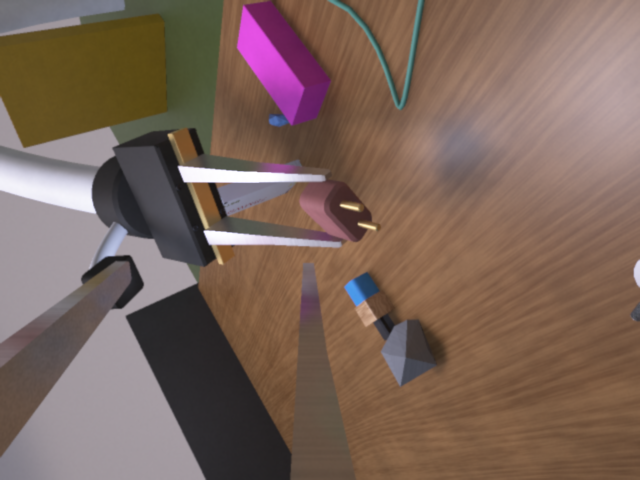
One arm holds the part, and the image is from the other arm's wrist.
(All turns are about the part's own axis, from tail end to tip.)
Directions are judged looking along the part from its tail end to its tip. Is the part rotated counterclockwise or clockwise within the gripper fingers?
Clockwise
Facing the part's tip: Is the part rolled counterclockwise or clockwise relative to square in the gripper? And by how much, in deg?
Counterclockwise, 29.0°
